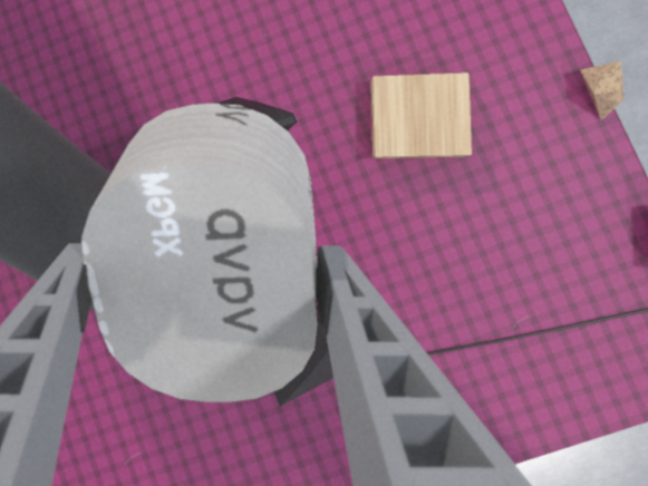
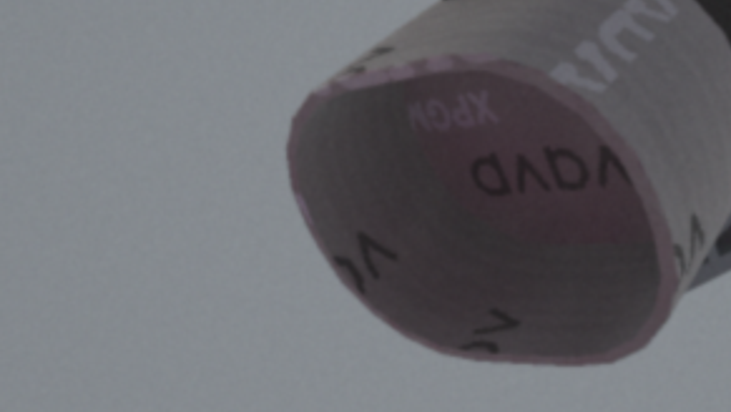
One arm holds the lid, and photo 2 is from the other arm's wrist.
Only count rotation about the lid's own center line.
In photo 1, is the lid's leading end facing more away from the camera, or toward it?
Away
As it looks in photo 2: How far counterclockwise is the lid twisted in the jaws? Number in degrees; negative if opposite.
-8
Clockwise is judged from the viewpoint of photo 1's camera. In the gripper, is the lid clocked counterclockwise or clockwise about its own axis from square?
Counterclockwise
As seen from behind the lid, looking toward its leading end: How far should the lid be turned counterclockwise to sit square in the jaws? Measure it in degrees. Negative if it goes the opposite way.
-8
